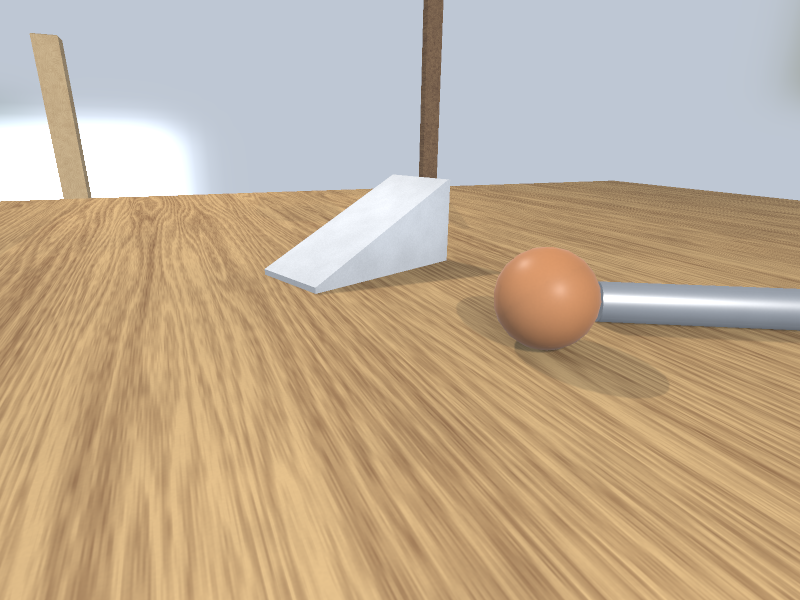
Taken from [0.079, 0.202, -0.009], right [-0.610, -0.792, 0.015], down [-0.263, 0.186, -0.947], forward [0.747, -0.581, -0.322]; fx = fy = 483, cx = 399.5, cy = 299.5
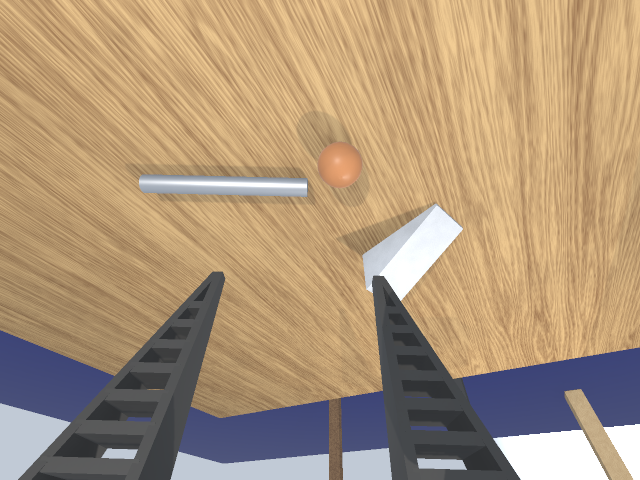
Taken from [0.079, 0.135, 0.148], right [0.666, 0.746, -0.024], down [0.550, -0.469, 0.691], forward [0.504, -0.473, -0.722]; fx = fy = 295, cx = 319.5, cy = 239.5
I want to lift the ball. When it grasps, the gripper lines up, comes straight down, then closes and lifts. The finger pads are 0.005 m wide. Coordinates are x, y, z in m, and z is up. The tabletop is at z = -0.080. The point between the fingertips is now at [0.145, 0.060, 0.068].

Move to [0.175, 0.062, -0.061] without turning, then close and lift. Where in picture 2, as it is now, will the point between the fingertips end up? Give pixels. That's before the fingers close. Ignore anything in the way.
[339, 167]

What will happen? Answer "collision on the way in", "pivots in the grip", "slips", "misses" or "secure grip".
secure grip

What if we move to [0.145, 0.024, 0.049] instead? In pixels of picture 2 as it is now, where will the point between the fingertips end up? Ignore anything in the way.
[253, 276]

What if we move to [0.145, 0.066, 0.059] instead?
[308, 256]

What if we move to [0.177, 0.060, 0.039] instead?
[342, 263]

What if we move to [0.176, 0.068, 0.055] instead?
[353, 279]
